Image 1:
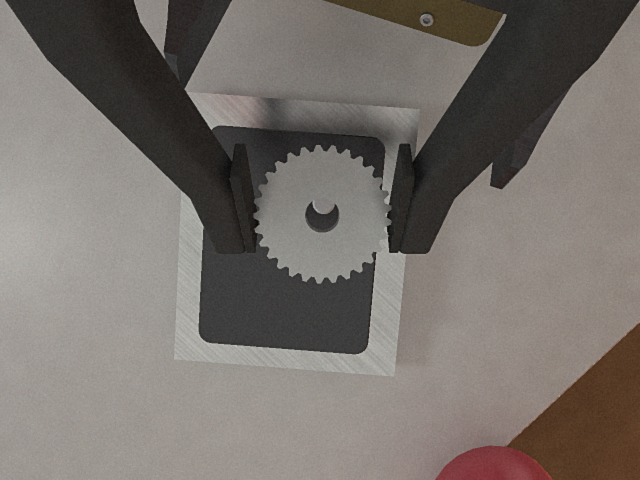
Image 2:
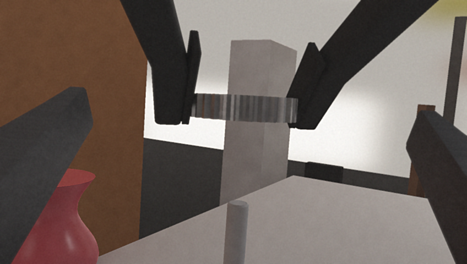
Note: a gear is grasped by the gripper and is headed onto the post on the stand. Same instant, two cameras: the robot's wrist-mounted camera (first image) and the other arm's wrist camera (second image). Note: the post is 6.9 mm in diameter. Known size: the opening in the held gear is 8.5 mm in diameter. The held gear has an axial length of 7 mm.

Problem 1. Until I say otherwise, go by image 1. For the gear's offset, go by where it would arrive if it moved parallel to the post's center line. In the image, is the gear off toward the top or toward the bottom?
Bottom

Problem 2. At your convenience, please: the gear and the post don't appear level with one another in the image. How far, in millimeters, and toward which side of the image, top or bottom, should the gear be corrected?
Toward the top, 1.9 mm
